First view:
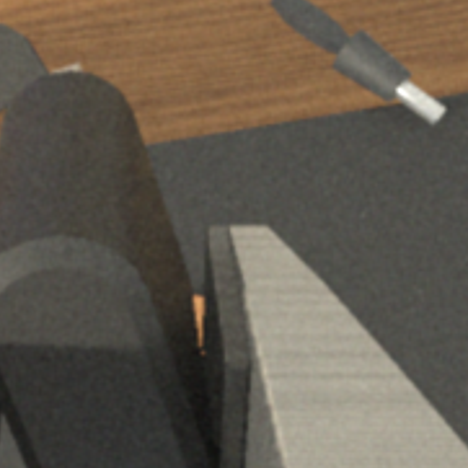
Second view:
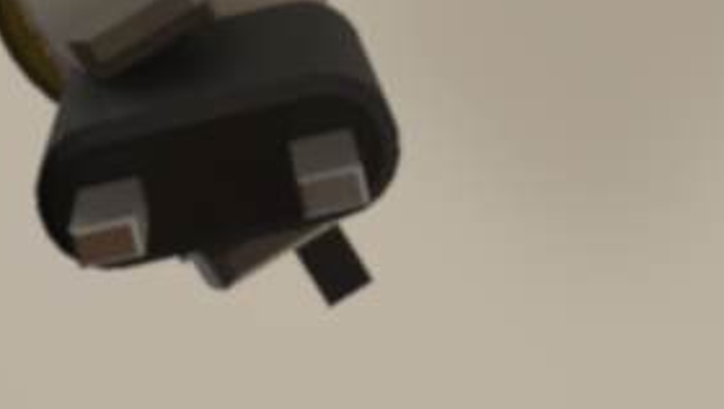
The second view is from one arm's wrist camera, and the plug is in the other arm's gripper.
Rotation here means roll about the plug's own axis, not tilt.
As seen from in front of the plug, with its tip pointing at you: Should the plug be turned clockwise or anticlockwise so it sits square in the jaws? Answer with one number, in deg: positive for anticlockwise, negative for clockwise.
+18
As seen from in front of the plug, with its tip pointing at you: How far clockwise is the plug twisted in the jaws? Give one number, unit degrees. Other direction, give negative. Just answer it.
+18
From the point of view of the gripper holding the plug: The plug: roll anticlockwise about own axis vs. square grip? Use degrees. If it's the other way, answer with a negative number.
+18
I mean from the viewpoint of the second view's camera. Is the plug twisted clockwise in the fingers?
Yes
